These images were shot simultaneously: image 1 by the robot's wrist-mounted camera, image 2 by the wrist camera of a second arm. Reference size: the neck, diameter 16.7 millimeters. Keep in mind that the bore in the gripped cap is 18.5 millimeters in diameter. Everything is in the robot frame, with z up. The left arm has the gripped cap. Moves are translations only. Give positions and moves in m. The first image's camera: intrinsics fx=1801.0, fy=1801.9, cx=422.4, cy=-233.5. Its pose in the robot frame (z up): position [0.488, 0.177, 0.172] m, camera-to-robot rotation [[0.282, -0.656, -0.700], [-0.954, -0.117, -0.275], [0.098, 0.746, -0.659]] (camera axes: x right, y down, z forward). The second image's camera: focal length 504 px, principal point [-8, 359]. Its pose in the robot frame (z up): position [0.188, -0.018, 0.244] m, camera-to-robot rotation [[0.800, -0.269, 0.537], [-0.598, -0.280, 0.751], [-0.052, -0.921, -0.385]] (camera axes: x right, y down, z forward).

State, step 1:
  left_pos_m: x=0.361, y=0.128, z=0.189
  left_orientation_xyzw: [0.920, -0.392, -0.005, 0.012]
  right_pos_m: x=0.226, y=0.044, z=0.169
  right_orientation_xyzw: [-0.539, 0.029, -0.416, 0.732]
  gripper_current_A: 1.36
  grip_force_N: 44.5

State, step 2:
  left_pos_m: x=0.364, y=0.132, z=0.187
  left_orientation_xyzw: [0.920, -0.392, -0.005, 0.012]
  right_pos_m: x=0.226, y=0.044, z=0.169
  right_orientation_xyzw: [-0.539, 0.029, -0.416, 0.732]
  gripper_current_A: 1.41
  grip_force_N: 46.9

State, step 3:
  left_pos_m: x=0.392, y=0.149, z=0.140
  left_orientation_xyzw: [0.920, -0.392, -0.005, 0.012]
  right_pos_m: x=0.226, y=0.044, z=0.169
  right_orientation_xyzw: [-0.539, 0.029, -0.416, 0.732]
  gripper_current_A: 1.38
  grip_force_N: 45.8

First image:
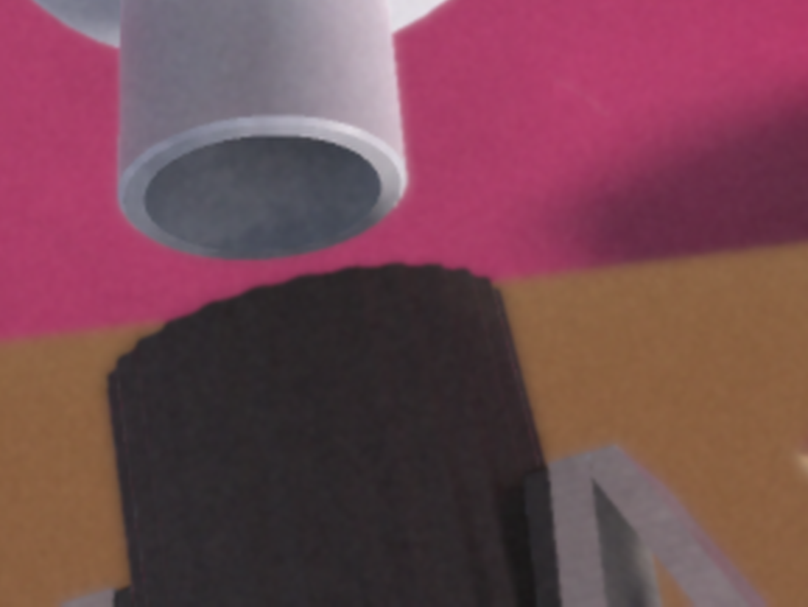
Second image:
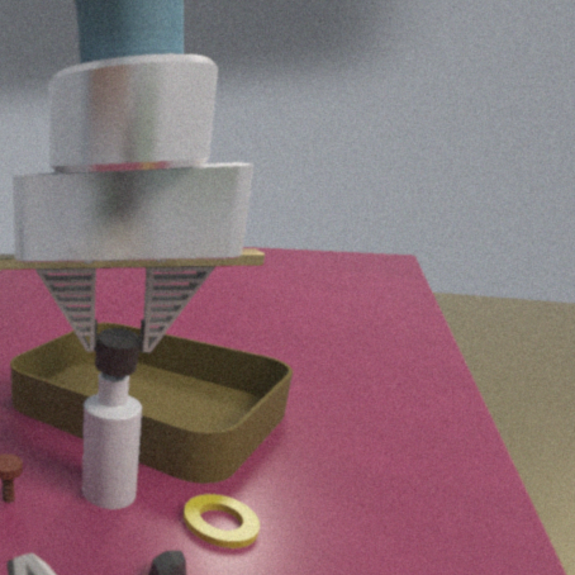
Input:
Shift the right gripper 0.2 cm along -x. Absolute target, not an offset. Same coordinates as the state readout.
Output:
x=0.224, y=0.044, z=0.169
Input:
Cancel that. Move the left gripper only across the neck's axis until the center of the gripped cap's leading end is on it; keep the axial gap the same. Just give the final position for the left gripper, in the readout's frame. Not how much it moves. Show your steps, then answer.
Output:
Now at x=0.392, y=0.149, z=0.140
Move by x=0.003, y=0.003, z=0.000
x: 0.392 + 0.003 = 0.395
y: 0.149 + 0.003 = 0.152
z: 0.140 + 0.000 = 0.140
Answer: x=0.395, y=0.152, z=0.140
